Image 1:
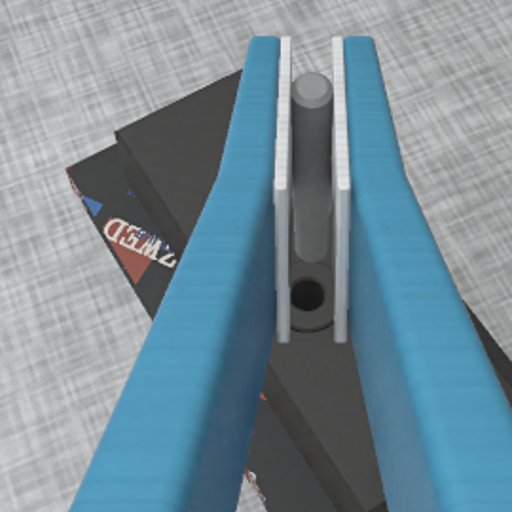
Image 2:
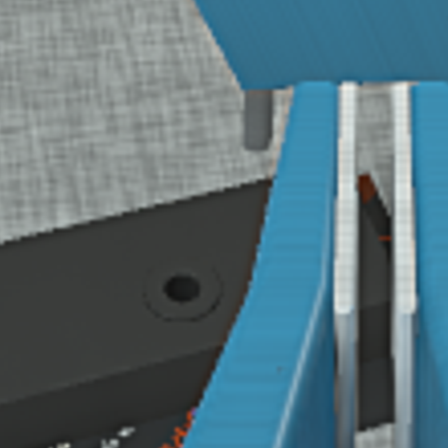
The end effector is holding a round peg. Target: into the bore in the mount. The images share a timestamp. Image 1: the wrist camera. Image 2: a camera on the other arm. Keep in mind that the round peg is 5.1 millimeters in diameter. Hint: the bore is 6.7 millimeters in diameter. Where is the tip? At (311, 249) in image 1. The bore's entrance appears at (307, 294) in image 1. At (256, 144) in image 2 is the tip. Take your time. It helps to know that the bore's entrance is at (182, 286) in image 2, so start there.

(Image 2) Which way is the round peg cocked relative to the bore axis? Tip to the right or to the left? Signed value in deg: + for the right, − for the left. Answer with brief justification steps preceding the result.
Tip at (256, 144)
10 mm back along its center line: (259, 104)
If it were straight, that would be at (256, 104)
The difference has a component of 2.8 px to the right
At about 6.06 px/mm, that's 2.8 / 6.06 = 0.5 mm
Its rear end leans asin(0.5 / 10) = 3° that way, so its tip points to the left
Answer: -3
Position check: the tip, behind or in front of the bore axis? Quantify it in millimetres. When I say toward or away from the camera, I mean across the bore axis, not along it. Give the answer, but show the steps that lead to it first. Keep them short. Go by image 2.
Image 2: tip at (256, 144), bore at (182, 286)
Image 1: tip at (311, 249), bore at (307, 294)
Let g be the gap along the axis, d the offset away from image 2's camera, and s the offset to the right in image 2
s ≈ 14.0 mm
In image 2 it looks 23.4 mm out along the axis: 0.59 g + 0.81 d - 0.03 s = 23.4
In image 1 it looks 0.7 mm across the axis (right is positive): 0.96 d + 0.28 s = 0.7
Solving: g = 45.0 mm, d = -3.4 mm
Answer: in front, 3.4 mm
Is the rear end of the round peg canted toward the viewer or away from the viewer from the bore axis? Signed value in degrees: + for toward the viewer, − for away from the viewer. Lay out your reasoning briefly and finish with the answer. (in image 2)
Tip at (256, 144)
10 mm back along its center line: (259, 104)
If it were straight, that would be at (256, 104)
The difference has a component of 0.6 px toward the viewer
At about 4.49 px/mm, that's 0.6 / 4.49 = 0.1 mm
Its rear end leans asin(0.1 / 10) = 1° that way, so its tip points away from the viewer
Answer: 1
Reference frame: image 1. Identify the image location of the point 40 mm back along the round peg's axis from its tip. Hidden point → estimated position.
(312, 106)
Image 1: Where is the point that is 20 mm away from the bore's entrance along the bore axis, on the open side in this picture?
(307, 244)
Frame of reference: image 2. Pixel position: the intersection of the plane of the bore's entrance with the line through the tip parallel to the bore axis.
(256, 299)
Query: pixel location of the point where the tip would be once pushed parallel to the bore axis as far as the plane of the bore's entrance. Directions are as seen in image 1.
(311, 364)
